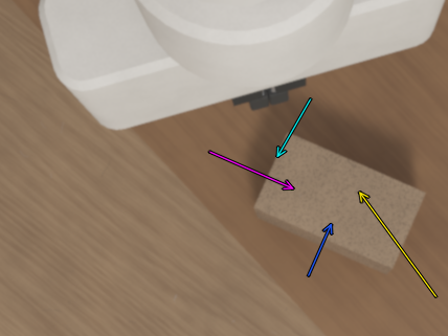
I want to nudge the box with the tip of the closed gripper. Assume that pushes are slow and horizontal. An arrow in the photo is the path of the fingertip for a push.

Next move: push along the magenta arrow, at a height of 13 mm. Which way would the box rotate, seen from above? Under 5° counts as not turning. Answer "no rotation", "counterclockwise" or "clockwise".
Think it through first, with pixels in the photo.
The push goes from (209, 151) to (292, 188).
In the photo, it goes mostly right.
The center of mass is at (338, 205).
The push's line passes through the center of mass.
Pushing right, through the center of mass, slides it with almost no turn.
Answer: no rotation
